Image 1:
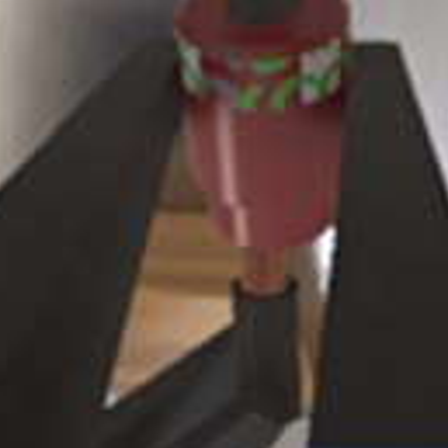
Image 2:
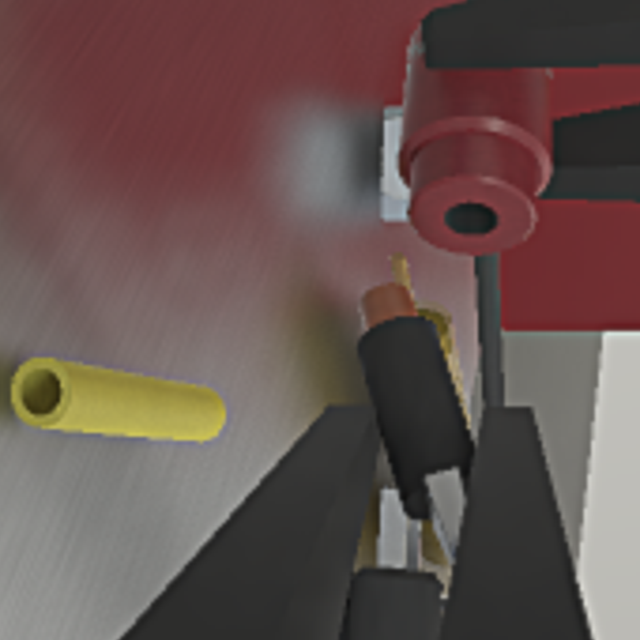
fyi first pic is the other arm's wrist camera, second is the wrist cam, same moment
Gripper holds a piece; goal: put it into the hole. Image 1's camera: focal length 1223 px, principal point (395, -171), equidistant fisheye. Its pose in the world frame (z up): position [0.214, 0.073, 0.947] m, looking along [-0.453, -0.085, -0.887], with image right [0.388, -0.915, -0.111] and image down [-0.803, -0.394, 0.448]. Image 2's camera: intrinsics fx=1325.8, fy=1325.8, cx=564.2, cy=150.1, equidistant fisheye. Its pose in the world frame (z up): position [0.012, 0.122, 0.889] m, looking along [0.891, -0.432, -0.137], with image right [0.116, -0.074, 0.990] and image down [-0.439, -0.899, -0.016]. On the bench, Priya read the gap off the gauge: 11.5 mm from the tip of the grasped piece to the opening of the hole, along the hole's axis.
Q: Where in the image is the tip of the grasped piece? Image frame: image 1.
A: (262, 246)
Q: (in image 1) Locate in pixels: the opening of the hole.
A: (275, 211)
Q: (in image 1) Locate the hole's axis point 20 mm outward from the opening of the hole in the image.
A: (286, 347)
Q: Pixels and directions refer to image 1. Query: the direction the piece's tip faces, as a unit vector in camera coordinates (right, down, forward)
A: [-0.01, -1.00, -0.07]
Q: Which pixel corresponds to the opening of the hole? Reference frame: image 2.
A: (471, 219)
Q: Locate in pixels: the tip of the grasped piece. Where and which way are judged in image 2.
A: (384, 299)
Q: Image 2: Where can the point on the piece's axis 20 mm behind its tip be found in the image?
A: (440, 482)
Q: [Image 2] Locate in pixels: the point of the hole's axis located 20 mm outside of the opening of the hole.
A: (462, 392)
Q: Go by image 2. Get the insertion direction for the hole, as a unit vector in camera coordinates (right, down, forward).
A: [0.00, -0.76, 0.65]
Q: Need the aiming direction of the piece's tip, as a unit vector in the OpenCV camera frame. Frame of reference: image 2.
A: [-0.31, -0.72, 0.62]
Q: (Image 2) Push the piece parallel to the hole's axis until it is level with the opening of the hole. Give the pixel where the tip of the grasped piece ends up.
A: (393, 202)
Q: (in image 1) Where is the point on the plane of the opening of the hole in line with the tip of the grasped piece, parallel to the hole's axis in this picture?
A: (256, 164)
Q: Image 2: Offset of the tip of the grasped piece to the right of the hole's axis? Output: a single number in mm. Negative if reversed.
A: -7.8
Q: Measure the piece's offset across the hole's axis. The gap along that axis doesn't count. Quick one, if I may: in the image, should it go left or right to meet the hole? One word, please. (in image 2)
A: right
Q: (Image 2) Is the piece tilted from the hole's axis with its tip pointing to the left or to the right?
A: Left
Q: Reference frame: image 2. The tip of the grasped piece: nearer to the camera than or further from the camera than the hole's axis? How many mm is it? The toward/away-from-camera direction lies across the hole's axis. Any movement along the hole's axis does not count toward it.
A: Nearer, 1.7 mm
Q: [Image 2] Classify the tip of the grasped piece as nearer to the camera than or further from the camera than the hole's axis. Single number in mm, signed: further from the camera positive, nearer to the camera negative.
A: -1.7
